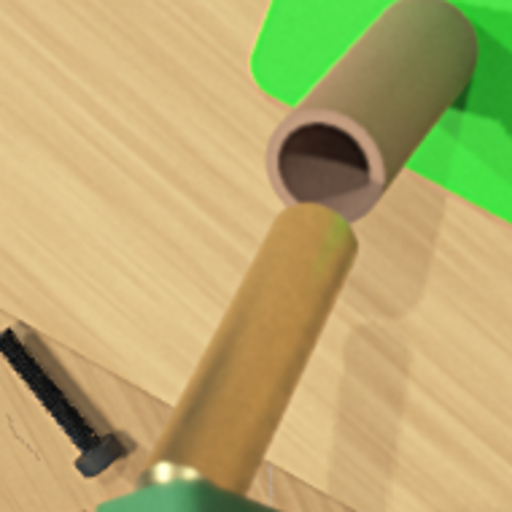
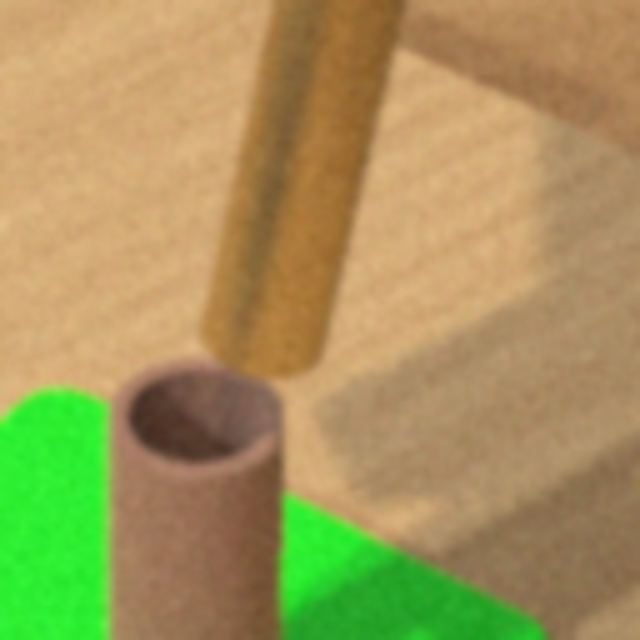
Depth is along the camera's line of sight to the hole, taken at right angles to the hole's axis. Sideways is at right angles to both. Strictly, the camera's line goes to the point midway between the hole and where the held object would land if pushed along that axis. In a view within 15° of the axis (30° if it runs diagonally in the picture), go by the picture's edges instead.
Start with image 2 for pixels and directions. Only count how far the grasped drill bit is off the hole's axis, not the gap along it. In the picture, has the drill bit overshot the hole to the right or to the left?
It has overshot to the right.
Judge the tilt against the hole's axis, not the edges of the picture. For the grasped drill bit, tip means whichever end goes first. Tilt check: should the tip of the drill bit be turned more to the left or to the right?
right
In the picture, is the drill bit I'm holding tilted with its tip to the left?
Yes
